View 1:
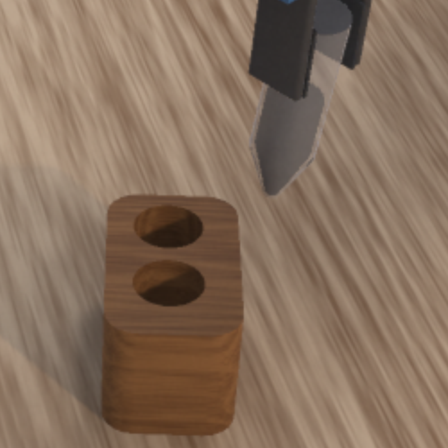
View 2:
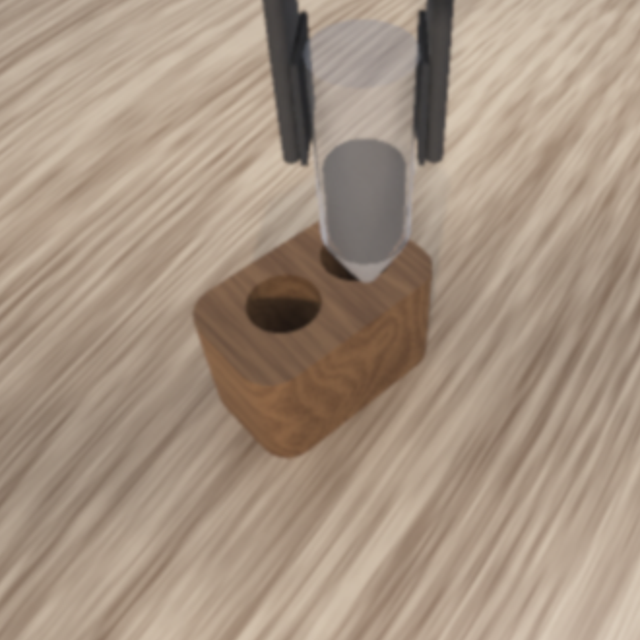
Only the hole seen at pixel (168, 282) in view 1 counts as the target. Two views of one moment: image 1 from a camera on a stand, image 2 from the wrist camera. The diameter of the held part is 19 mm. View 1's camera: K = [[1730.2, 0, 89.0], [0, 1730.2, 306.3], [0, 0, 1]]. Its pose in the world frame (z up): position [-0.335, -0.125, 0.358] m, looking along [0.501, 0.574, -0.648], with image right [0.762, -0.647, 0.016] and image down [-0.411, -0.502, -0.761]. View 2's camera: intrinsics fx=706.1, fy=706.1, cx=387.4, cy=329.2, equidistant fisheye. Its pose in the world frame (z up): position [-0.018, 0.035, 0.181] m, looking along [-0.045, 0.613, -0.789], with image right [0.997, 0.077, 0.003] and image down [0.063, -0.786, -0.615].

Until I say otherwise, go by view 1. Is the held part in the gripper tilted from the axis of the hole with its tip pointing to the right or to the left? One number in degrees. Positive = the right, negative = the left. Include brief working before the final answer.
Tip at (271, 192)
50 mm back along its center line: (306, 54)
If it were straight, that would be at (286, 44)
The difference has a component of 20.2 px to the right
At about 3.73 px/mm, that's 20.2 / 3.73 = 5.4 mm
Its tail end leans asin(5.4 / 50) = 6° that way, so its tip points to the left
So: -6
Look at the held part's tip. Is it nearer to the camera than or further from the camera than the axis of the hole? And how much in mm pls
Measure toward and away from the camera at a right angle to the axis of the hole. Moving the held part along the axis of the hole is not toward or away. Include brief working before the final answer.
View 1: tip at (271, 192), hole at (168, 282)
View 2: tip at (366, 273), hole at (283, 303)
Let g be the gap along the axis, d the offset away from view 1's camera, and s the offset to the right in view 1
s ≈ 27.6 mm
In view 1 it looks 27.7 mm out along the axis: 0.77 g + 0.64 d - 0.02 s = 27.7
In view 2 it looks 20.2 mm across the axis (right is positive): 0.9 d + 0.44 s = 20.2
Solving: g = 29.3 mm, d = 9.0 mm
So: Further, 9.0 mm
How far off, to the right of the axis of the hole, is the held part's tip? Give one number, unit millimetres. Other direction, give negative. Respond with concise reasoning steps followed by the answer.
Tip at (271, 192), hole at (168, 282)
Gap along the axis ≈ 29.4 mm
Pushed straight in, it lands at (262, 271)
Its miss has a component of 92.7 px to the right
Scale that way ≈ 3.35 px/mm
Offset = 92.7 / 3.35 = 27.7 mm
So: 27.7
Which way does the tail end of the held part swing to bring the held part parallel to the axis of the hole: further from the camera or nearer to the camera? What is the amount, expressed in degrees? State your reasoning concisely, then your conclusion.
Tip at (271, 192)
50 mm back along its center line: (306, 54)
If it were straight, that would be at (286, 44)
The difference has a component of 7.8 px nearer to the camera
At about 1.97 px/mm, that's 7.8 / 1.97 = 4.0 mm
Its tail end leans asin(4.0 / 50) = 5° that way, so its tip points further from the camera
So: Further, 5 deg
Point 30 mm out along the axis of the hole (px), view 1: (173, 202)
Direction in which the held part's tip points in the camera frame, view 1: [-0.11, 0.69, 0.71]
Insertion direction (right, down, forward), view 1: [-0.02, 0.76, 0.65]
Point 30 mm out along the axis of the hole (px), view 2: (270, 225)
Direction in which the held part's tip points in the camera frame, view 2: [-0.01, 0.50, 0.86]
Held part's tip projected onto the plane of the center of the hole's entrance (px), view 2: (369, 349)
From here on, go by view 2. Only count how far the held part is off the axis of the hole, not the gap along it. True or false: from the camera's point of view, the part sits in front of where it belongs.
True
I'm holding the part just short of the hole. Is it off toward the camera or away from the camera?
It's off toward the camera.
